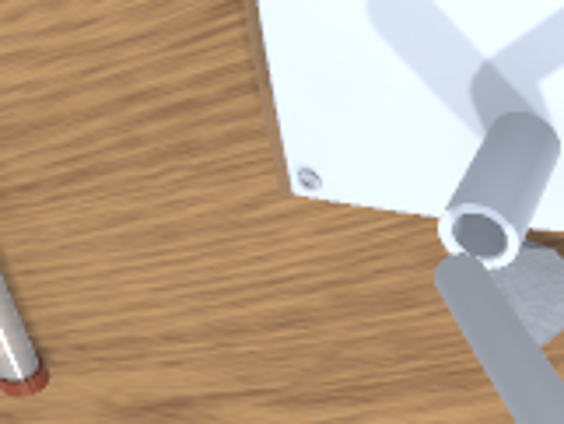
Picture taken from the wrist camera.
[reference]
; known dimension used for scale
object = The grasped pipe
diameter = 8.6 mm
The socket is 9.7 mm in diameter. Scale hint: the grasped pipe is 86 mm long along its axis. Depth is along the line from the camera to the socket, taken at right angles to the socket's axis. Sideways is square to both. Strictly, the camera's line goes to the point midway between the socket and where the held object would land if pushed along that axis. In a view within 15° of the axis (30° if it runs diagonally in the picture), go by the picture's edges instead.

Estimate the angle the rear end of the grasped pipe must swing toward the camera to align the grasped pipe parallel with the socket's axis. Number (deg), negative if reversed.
-23

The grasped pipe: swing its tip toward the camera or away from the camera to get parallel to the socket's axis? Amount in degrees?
Toward, 23 degrees

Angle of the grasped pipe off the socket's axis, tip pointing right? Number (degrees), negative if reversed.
-27

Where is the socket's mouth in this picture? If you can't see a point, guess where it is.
[478, 236]

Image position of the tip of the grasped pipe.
[459, 275]

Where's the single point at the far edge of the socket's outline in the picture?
[469, 254]

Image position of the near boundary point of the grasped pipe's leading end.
[465, 253]

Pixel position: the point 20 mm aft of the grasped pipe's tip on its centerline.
[498, 338]

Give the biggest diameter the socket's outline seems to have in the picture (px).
58 px

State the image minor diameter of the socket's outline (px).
41 px

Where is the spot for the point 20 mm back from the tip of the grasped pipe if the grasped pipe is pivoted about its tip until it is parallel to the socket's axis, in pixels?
[420, 354]

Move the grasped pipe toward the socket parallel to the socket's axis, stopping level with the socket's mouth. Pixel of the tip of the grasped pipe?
[478, 236]
